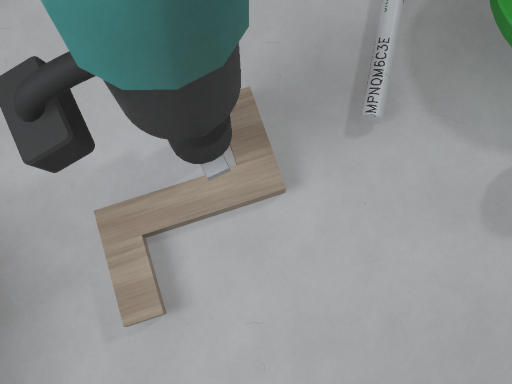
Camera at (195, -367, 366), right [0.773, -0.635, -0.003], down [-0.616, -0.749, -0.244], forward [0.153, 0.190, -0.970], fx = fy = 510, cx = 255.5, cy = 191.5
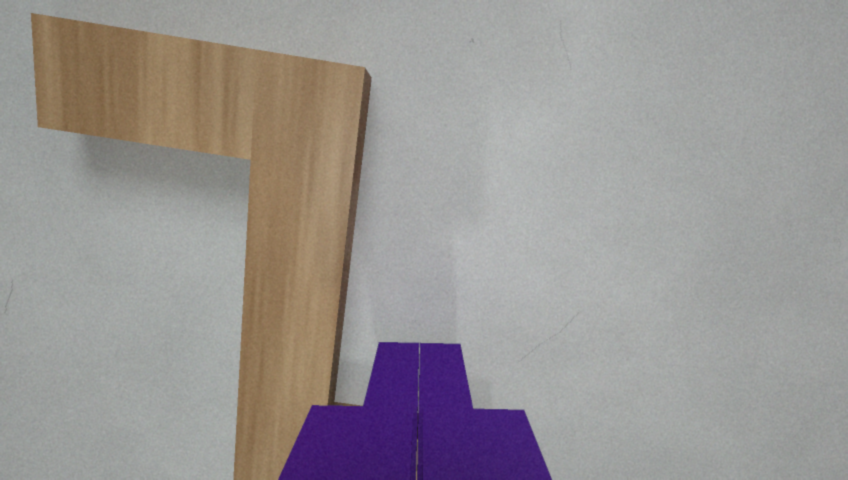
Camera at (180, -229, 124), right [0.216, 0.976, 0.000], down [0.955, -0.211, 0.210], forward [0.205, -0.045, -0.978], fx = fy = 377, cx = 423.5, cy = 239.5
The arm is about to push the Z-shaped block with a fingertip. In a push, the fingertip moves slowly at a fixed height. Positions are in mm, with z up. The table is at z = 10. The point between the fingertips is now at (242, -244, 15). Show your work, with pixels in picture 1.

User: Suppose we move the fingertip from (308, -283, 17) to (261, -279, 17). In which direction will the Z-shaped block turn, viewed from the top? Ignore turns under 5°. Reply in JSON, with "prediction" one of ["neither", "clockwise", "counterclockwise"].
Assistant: Center of mass: (191, 201)
Path: (303, 128) to (250, 162)
Looking along the push, its line passes 1 mm right of the center of mass.
That leaves almost no lever to turn it.
Answer: {"prediction": "neither"}
